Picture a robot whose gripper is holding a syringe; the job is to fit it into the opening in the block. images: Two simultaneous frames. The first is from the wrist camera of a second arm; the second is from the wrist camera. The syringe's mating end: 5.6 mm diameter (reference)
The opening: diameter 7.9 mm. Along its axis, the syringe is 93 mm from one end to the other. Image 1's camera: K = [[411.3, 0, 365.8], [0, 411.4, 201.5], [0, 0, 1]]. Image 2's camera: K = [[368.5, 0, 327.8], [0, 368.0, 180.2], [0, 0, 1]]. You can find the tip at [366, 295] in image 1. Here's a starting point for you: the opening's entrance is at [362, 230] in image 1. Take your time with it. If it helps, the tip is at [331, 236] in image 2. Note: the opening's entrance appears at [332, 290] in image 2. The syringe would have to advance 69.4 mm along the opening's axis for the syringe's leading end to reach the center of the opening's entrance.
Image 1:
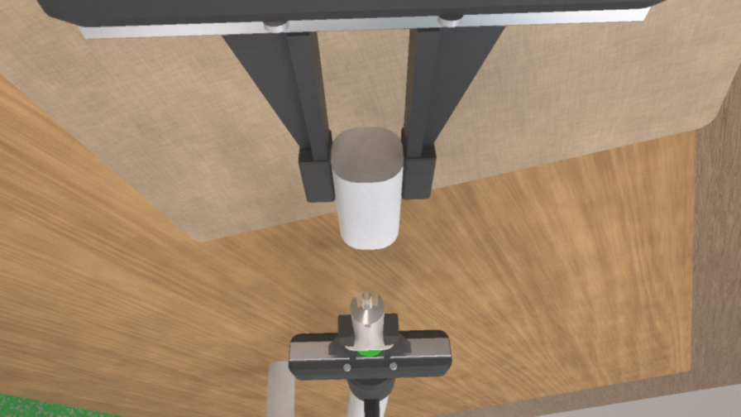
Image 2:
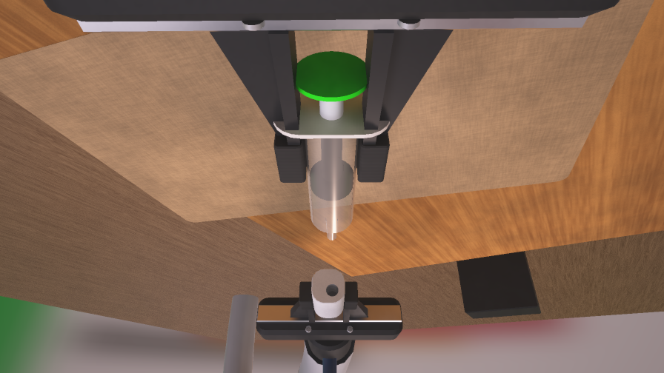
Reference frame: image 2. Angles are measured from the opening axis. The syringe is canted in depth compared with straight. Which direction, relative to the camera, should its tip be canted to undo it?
Away from the camera

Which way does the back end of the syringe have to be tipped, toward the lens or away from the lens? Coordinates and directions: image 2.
Toward the lens

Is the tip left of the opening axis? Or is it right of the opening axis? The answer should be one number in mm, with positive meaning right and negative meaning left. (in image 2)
0

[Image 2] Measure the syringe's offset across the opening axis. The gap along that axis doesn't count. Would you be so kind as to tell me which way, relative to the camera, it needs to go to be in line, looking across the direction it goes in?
Toward the camera

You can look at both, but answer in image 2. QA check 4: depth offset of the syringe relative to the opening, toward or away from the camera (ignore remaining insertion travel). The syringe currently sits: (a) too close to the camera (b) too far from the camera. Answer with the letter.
b
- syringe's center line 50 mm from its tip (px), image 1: [368, 322]
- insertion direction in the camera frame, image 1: [-0.02, -0.60, -0.80]
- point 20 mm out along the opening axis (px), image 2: [332, 279]
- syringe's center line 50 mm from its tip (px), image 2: [331, 169]
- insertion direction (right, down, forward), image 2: [0.01, 0.55, 0.83]
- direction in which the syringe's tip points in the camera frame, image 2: [0.01, 0.63, 0.78]
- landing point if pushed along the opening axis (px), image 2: [332, 281]
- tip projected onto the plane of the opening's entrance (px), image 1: [362, 218]

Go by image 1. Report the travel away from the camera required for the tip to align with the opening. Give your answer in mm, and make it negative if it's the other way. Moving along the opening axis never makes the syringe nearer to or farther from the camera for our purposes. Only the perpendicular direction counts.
-5

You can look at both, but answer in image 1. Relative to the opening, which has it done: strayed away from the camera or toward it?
away
